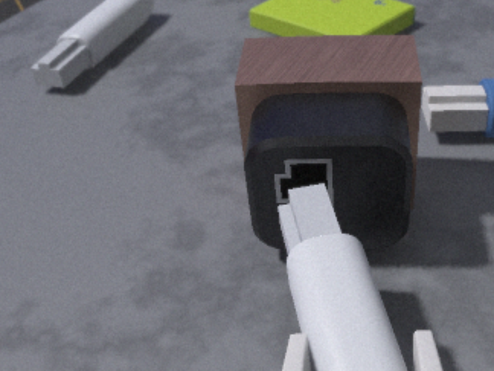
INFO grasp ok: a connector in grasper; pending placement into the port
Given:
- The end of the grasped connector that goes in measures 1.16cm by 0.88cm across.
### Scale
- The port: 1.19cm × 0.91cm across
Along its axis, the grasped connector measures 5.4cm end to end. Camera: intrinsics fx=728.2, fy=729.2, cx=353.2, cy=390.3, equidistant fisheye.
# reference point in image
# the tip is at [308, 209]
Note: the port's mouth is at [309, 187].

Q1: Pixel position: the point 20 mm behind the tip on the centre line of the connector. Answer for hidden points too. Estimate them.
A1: [331, 284]

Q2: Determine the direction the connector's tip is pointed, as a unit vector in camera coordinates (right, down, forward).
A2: [-0.23, -0.79, 0.57]

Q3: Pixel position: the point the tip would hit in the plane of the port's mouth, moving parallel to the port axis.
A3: [309, 184]

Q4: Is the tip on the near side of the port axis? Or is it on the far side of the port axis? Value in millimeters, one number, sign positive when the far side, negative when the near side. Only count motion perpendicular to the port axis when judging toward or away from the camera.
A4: -1

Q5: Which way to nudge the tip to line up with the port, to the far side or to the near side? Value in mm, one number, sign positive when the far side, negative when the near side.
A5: 1

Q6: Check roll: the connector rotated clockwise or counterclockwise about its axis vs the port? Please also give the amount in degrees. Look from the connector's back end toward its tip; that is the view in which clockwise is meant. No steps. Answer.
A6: 1° counterclockwise

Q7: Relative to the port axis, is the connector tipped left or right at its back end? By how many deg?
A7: 13° right

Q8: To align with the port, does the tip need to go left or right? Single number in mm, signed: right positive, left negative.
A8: 0

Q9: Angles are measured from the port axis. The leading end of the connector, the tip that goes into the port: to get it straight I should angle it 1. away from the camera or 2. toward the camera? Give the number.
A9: 2

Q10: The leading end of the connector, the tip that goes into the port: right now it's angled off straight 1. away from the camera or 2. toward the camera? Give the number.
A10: 1
